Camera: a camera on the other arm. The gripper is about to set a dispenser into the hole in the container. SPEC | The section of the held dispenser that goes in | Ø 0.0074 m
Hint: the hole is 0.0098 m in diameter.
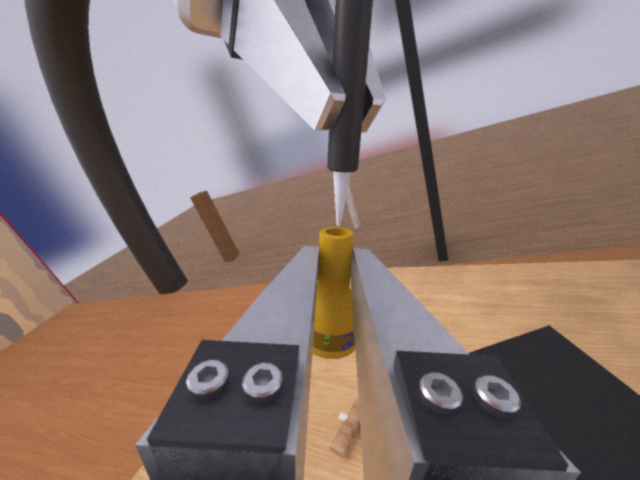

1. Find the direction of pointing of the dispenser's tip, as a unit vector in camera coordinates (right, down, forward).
[-0.04, 0.93, 0.35]
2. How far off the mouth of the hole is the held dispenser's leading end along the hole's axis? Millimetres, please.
0.7 mm
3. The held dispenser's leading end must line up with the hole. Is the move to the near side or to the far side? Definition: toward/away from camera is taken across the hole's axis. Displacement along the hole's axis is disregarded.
near side
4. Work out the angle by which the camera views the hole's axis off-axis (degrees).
71.0
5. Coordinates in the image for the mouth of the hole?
x=336, y=231
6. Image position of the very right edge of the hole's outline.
x=348, y=232
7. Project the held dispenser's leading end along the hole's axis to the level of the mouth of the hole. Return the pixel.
x=338, y=227
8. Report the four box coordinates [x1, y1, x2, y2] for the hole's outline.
[325, 228, 348, 236]
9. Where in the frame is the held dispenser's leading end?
x=338, y=225
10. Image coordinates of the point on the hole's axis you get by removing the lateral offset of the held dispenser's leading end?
x=337, y=230
